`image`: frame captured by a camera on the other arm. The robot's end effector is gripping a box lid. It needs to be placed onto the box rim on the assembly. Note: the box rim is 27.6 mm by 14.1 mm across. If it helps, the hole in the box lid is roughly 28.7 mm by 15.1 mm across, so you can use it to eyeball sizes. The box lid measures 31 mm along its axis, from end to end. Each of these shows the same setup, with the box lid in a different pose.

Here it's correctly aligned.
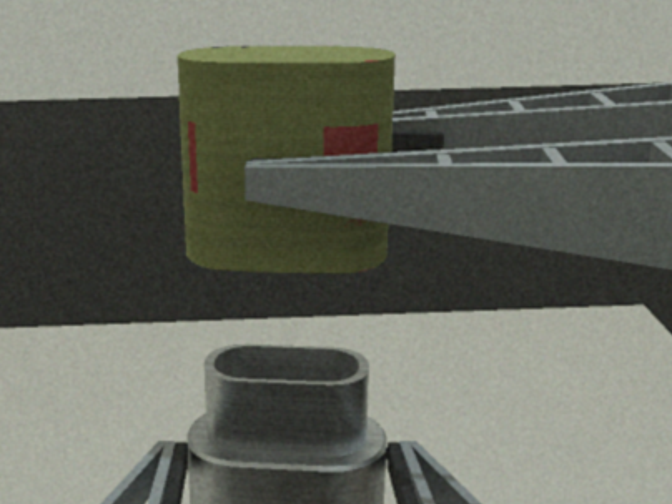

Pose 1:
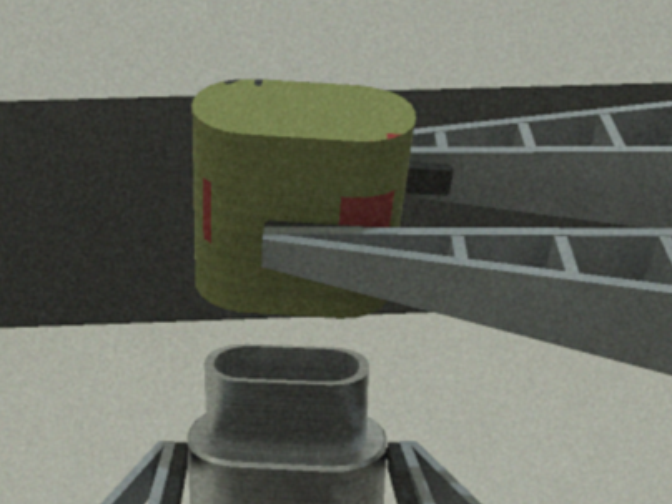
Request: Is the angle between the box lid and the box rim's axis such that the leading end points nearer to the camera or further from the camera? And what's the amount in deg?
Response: Further, 15°
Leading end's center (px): (292, 282)
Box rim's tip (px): (286, 363)

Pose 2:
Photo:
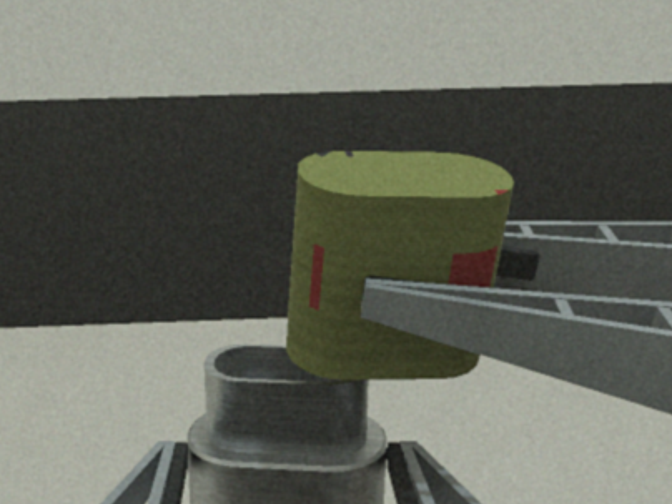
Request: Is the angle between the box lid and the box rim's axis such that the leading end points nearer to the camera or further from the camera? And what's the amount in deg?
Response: Further, 6°
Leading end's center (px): (382, 349)
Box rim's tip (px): (286, 363)

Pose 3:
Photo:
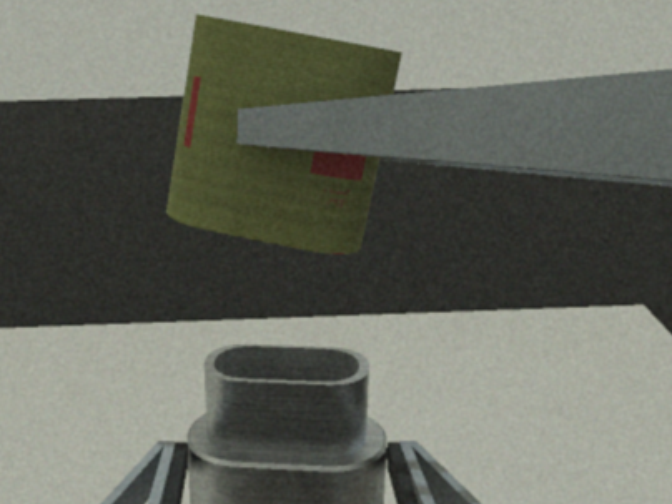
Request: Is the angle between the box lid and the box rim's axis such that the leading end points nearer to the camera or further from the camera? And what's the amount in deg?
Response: Nearer, 6°
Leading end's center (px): (263, 229)
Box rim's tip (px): (286, 363)

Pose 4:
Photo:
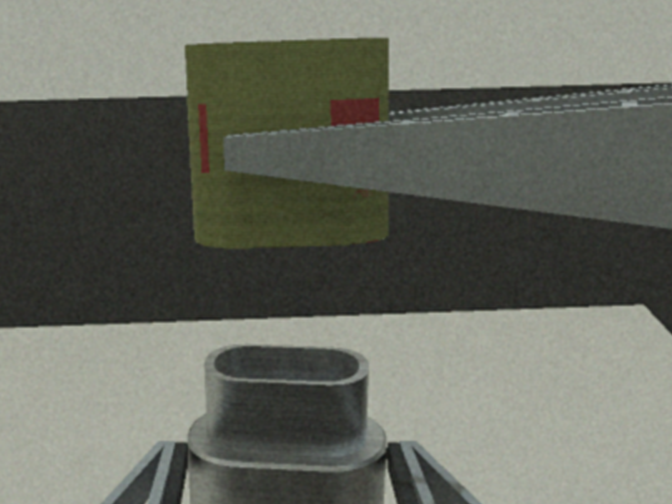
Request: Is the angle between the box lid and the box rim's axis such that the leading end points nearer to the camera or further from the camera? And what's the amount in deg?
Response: Nearer, 8°
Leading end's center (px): (291, 236)
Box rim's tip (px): (286, 363)

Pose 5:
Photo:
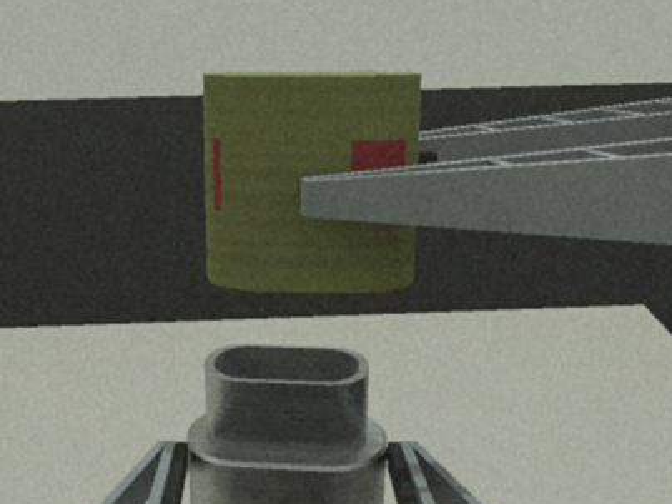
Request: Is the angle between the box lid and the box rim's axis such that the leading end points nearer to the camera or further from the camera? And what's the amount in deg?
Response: Nearer, 7°
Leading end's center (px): (309, 277)
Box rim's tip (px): (286, 363)

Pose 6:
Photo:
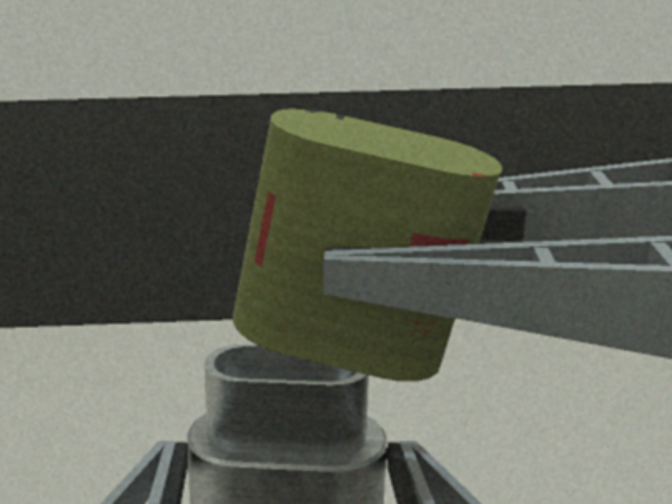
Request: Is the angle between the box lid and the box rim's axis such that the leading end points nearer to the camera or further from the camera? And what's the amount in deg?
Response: Further, 2°
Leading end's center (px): (336, 339)
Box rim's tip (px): (286, 363)

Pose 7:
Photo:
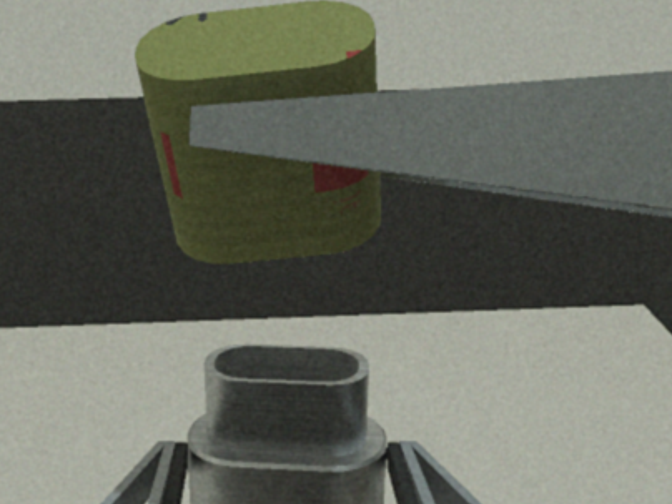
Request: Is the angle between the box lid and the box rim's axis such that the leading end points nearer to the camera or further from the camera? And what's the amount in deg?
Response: Further, 21°
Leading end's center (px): (277, 222)
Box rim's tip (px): (286, 363)
